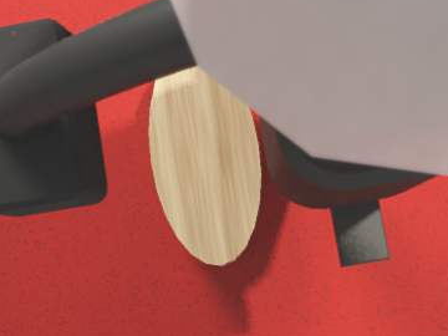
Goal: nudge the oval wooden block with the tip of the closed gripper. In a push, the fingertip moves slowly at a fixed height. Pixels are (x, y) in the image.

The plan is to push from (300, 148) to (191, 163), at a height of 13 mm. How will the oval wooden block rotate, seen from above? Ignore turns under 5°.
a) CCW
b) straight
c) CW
b
